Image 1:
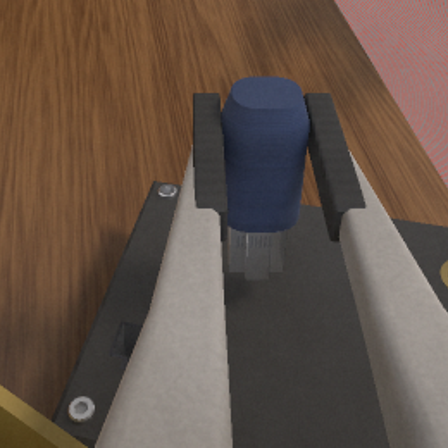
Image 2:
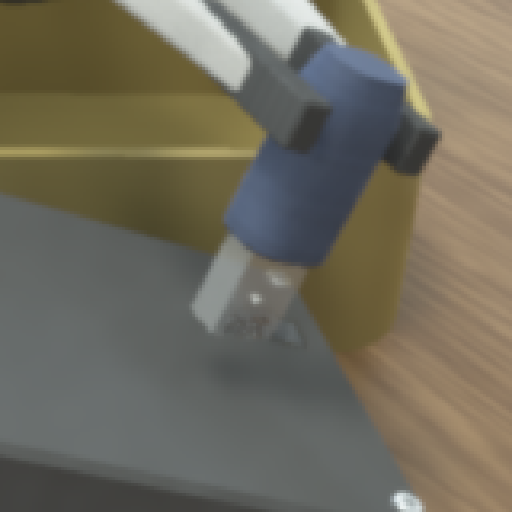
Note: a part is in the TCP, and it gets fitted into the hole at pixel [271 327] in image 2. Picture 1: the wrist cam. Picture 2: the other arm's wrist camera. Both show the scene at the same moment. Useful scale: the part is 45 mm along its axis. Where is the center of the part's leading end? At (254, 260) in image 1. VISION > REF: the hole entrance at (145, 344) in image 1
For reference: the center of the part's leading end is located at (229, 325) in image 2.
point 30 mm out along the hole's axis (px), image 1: (139, 236)
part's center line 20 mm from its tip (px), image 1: (259, 192)
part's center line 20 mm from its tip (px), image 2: (288, 214)
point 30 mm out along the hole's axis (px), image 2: (357, 179)
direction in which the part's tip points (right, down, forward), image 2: [-0.42, 0.79, 0.45]
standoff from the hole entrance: 8.8 mm
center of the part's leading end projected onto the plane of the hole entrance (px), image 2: (203, 370)
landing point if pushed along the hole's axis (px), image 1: (253, 288)

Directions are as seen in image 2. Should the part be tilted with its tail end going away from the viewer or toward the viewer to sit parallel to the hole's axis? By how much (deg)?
1° toward

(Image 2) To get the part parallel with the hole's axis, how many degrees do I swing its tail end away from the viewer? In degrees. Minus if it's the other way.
-1

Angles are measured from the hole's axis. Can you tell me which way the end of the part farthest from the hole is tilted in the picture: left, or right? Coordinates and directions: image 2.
Left

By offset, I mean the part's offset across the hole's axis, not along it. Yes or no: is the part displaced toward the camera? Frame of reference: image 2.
Yes

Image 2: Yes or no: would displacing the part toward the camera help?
No

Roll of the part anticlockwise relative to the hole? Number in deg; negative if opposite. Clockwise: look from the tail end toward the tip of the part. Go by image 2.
13

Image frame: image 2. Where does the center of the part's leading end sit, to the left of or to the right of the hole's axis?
left

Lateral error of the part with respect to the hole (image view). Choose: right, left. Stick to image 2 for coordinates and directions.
Left
